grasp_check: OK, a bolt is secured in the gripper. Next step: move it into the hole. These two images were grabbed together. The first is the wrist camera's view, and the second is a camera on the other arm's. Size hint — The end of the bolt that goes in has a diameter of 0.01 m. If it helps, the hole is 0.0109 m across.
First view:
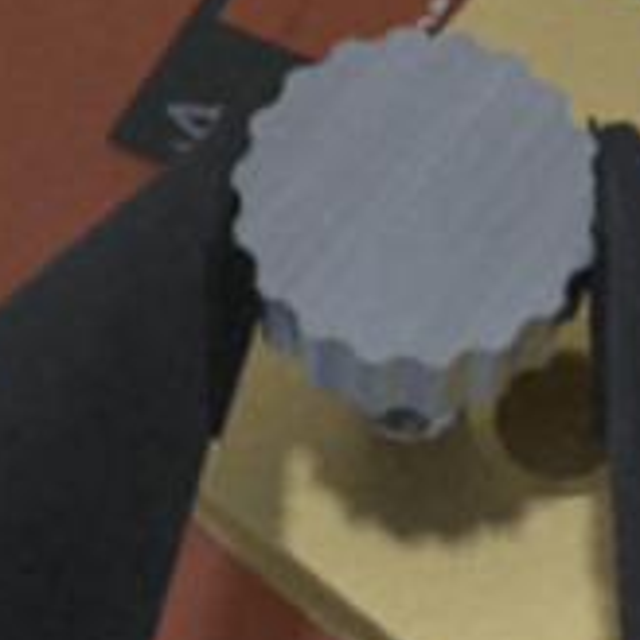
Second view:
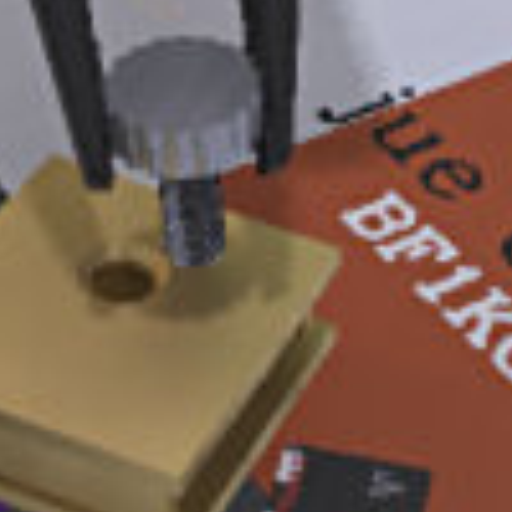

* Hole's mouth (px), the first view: (560, 403)
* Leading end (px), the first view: (410, 380)
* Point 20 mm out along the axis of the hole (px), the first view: (563, 306)
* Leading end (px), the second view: (196, 249)
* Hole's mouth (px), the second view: (123, 272)
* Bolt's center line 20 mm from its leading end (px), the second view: (186, 153)
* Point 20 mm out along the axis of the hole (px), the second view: (119, 175)
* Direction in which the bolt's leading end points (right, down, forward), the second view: [0.03, 0.71, 0.70]
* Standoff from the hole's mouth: 3.8 mm
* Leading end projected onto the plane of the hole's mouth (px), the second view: (196, 266)
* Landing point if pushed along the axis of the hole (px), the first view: (413, 396)
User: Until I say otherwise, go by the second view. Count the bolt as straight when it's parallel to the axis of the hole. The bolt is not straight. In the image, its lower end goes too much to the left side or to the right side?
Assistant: right
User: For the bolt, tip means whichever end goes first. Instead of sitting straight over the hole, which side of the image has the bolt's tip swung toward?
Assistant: Right
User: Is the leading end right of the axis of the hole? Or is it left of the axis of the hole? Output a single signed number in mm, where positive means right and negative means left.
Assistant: 11.8
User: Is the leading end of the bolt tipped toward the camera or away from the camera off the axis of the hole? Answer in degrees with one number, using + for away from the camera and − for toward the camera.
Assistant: 1
